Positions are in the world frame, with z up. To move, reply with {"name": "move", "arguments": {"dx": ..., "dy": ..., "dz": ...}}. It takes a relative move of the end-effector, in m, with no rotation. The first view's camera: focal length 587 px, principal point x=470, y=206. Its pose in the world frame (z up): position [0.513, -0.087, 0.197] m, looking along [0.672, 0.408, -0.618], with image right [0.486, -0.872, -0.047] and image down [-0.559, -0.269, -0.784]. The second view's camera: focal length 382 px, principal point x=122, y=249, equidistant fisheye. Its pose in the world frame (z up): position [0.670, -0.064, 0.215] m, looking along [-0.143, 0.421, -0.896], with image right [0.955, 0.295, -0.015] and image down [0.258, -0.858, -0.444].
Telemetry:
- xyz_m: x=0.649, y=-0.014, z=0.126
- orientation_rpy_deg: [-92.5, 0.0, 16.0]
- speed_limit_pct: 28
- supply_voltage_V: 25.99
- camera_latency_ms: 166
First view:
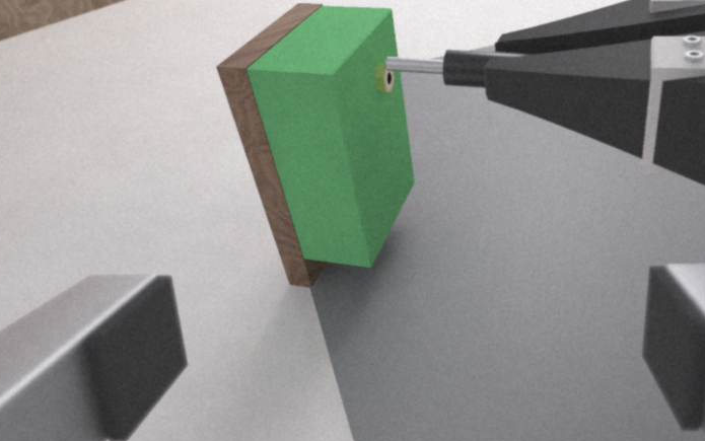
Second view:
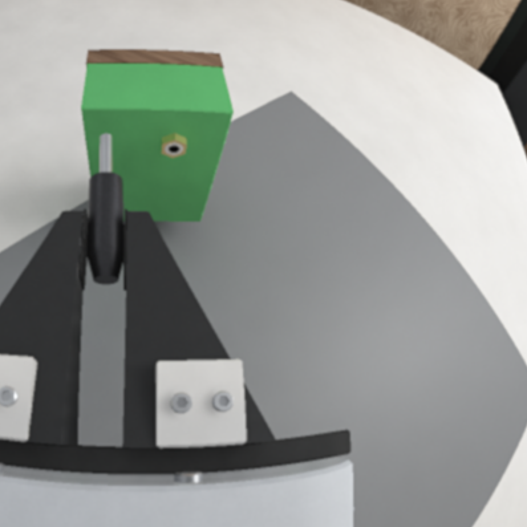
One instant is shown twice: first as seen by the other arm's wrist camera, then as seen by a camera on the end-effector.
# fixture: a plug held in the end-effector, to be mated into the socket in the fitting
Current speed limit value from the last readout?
28%
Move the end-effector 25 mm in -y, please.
{"name": "move", "arguments": {"dx": 0.000, "dy": -0.025, "dz": 0.000}}
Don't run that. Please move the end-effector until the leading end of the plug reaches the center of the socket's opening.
{"name": "move", "arguments": {"dx": 0.020, "dy": 0.016, "dz": -0.017}}
